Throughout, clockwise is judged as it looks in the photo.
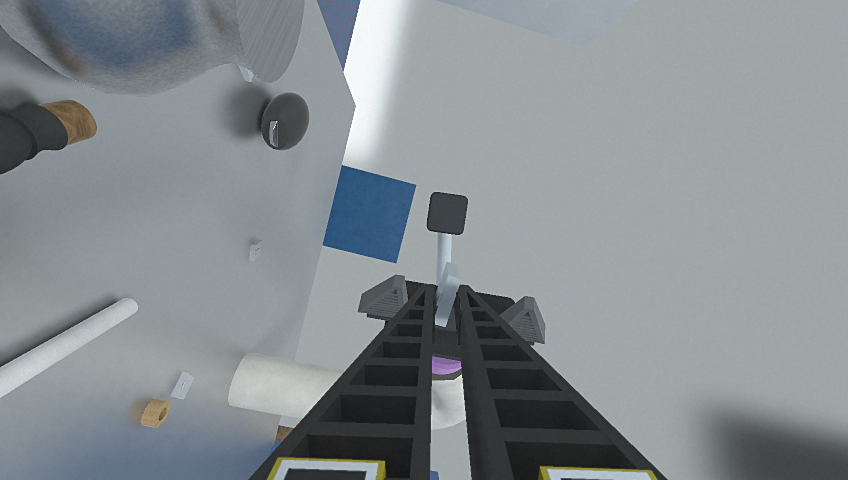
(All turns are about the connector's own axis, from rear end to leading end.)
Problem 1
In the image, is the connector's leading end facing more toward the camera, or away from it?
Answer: Away

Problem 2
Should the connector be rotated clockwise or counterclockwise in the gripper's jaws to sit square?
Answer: Counterclockwise

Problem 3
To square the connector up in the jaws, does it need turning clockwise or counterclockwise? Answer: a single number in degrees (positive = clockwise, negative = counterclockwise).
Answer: -15
